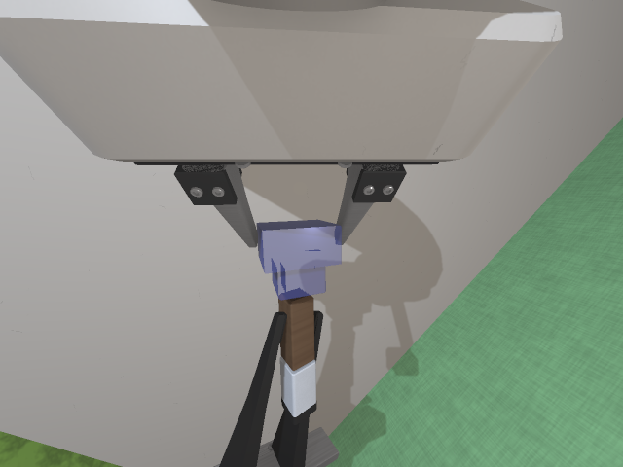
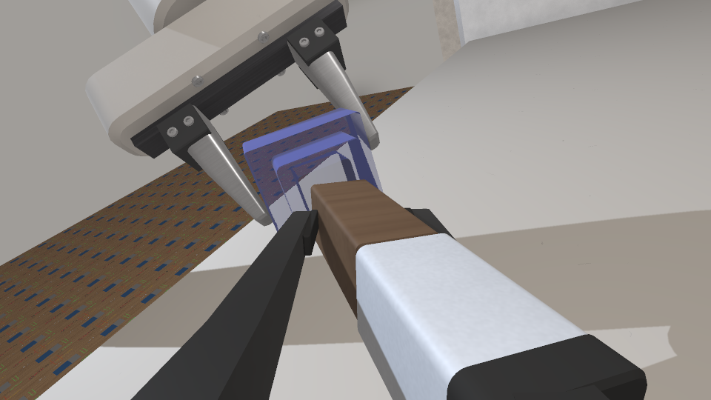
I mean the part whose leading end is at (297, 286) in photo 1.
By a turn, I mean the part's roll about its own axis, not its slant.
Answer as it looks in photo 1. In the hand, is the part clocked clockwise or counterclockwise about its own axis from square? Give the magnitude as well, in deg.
Counterclockwise, 14.8 deg
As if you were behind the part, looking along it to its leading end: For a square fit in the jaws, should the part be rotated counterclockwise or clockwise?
Clockwise
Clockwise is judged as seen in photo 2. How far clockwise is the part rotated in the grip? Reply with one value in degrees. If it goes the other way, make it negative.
14.8
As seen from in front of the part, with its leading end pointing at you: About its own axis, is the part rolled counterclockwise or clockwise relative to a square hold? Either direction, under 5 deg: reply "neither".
Clockwise
